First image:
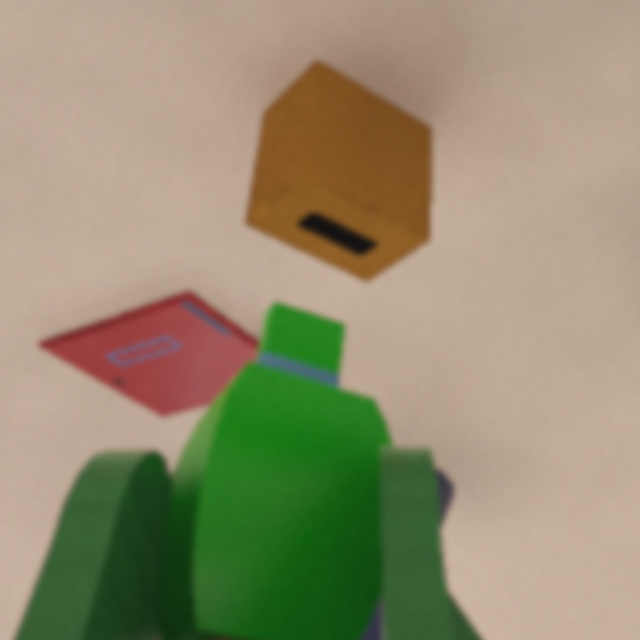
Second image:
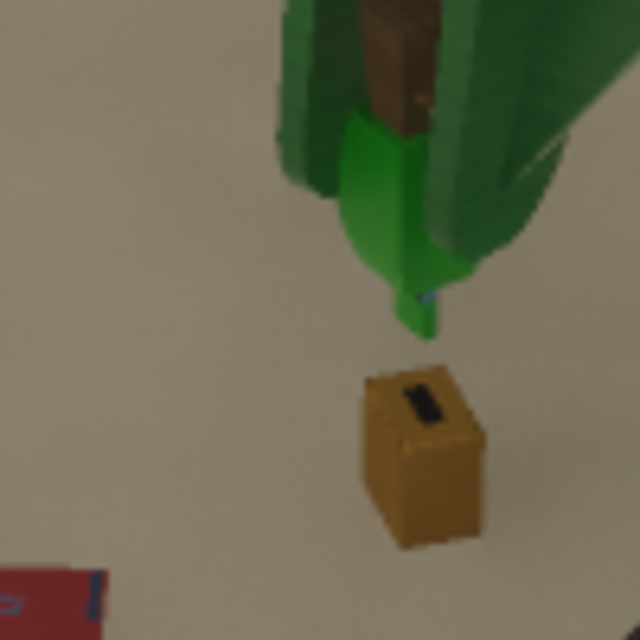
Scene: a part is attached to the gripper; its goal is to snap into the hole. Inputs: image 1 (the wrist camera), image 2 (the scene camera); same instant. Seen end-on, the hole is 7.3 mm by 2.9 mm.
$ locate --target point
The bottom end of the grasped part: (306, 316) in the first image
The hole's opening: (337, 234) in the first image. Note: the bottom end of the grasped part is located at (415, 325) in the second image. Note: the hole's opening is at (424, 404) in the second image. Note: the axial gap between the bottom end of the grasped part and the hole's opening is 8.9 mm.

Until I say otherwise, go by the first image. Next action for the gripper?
Tilt the part's tail end 2.5° right, pivoting on its leading end. Turn it 11.9° clockwise, as seen from its tail end. Move the part 1.9 mm right and 0.6 mm to the far side. Then push it straight in.
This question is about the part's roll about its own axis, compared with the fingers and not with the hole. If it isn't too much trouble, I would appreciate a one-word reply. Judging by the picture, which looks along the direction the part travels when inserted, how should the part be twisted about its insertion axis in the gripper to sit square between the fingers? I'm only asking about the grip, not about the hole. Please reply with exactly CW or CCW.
CCW
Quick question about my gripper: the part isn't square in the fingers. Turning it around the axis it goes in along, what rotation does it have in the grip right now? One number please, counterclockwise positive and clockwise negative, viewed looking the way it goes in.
-26.5°
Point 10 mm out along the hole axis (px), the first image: (328, 334)
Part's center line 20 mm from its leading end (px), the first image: (265, 572)
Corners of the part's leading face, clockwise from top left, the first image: (273, 299), (347, 323), (337, 333), (264, 310)
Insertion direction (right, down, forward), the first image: [0.05, -0.80, 0.59]
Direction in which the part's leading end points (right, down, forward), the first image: [0.10, -0.81, 0.58]
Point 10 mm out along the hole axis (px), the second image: (426, 326)
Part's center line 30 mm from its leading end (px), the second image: (408, 76)
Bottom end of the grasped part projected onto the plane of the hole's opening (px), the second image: (413, 395)
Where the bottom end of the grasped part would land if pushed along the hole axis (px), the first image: (316, 227)
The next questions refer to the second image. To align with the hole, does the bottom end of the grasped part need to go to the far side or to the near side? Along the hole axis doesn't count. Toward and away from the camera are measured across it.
Near side
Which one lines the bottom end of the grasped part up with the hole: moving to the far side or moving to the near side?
Near side
